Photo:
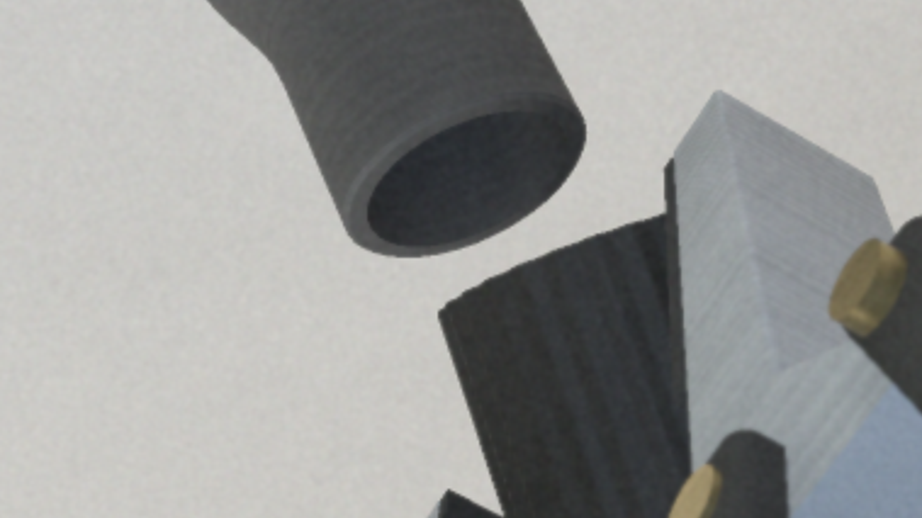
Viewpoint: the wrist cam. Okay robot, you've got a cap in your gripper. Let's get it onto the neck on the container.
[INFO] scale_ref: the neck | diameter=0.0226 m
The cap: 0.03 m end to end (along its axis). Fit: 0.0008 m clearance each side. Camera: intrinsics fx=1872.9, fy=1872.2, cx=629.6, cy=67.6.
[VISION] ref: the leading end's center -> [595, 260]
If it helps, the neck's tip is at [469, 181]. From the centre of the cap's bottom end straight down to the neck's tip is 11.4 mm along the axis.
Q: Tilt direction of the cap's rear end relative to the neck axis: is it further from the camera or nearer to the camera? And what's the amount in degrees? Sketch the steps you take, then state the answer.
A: If it were straight, the cap would be seen about 64° from end-on
It's seen about 82° from end-on
Its rear end leans 82 - 64 = 18° further from the camera, so its leading end points nearer to the camera
Answer: 18° further

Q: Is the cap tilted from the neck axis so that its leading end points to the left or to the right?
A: right

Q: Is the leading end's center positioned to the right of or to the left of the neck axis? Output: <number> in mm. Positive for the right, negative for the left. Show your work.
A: Leading end at [595, 260], neck at [469, 181]
Gap along the axis ≈ 11.4 mm
Pushed straight on, it lands at [542, 156]
Its miss has a component of 76.6 px to the right
Scale that way ≈ 11.59 px/mm
Offset = 76.6 / 11.59 = 6.6 mm
Answer: +6.6

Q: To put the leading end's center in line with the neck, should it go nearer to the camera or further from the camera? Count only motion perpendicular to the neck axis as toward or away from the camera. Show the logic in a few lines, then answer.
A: Leading end at [595, 260], neck at [469, 181]
Gap along the axis ≈ 11.4 mm
Pushed straight on, it lands at [542, 156]
Its miss has a component of 10.1 px further from the camera
Scale that way ≈ 5.81 px/mm
Offset = 10.1 / 5.81 = 1.7 mm
Answer: nearer
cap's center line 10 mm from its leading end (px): [635, 373]
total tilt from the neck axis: 20°
